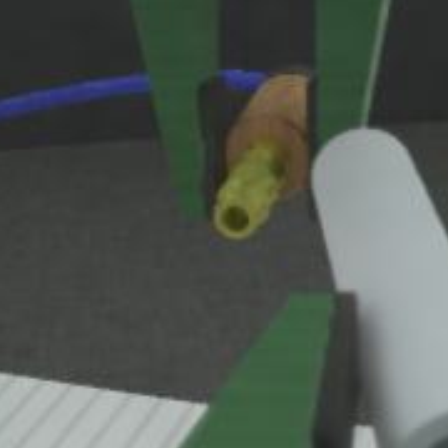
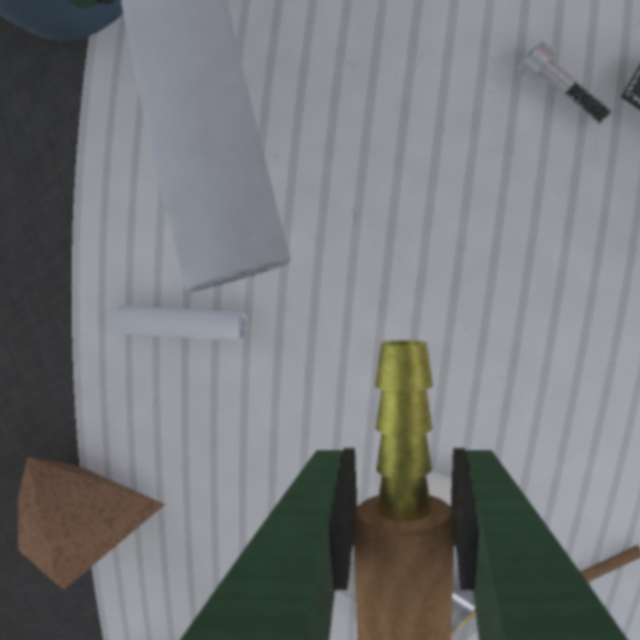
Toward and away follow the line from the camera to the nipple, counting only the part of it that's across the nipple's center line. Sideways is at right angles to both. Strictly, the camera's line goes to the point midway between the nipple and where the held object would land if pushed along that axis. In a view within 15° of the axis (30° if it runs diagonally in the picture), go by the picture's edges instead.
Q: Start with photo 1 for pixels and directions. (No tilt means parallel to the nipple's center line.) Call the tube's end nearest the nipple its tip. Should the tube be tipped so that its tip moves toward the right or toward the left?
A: Its tip should move toward the right.
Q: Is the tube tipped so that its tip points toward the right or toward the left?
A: Its tip points toward the left.
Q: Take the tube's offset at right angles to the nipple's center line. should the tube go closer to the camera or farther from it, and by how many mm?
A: farther from the camera, 16.2 mm
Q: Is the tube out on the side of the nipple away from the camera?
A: No
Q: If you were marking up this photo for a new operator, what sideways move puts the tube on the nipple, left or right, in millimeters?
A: Left, 12.2 mm
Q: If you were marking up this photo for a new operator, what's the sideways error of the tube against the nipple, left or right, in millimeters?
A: Right, 12.2 mm
